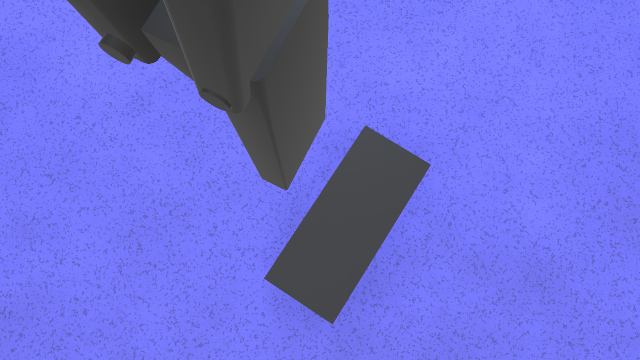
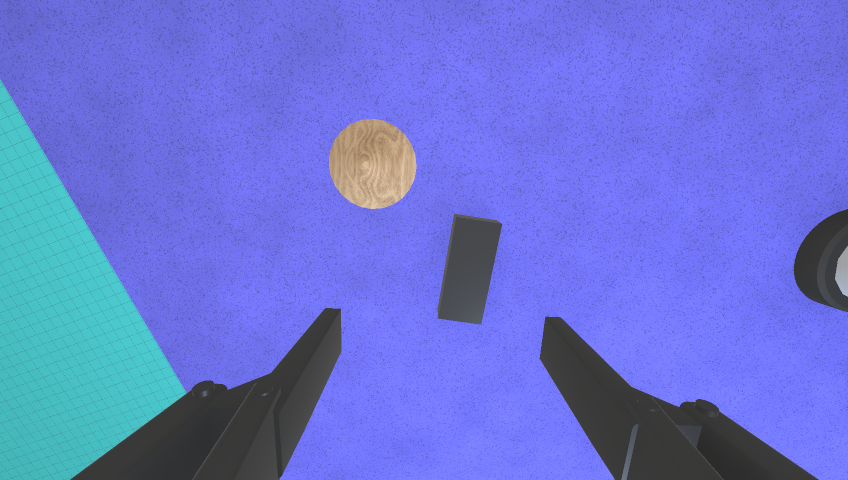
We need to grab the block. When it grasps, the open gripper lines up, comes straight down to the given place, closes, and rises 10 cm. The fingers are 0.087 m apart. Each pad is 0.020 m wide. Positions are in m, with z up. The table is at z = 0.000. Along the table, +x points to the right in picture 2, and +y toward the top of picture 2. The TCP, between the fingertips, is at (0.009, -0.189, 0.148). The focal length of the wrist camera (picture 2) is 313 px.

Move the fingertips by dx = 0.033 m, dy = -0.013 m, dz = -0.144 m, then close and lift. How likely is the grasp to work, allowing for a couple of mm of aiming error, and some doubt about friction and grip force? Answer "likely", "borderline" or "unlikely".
likely

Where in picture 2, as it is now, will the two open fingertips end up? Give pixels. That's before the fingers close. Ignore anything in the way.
(421, 263) and (519, 267)

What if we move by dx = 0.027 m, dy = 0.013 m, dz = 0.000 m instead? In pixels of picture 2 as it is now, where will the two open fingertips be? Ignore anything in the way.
(404, 301) and (609, 309)

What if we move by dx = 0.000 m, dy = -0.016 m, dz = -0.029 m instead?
(357, 330) and (520, 337)

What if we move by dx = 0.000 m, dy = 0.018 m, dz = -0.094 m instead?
(374, 241) and (496, 246)

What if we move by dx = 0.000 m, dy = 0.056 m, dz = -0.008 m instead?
(338, 199) and (546, 207)

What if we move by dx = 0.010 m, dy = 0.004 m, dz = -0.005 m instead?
(366, 316) and (561, 324)

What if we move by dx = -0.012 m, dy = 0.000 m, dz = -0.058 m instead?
(346, 283) and (488, 289)

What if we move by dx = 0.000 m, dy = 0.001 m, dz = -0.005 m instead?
(344, 322) and (538, 330)
